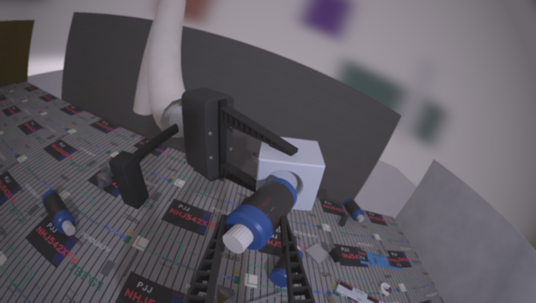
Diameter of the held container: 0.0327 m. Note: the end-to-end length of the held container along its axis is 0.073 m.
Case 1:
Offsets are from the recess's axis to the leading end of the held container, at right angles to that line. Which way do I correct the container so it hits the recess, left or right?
right

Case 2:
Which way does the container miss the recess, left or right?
left

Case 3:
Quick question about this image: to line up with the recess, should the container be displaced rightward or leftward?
It should be displaced rightward.

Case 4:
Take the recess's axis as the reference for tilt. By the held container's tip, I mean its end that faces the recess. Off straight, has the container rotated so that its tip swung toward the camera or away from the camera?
Away from the camera

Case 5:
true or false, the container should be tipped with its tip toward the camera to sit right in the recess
true

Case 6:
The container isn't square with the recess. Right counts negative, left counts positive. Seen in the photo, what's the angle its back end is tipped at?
23°

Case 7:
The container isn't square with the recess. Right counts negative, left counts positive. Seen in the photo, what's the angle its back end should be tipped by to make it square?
-23°

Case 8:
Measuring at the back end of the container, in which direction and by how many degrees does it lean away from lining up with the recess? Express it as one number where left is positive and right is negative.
+23°
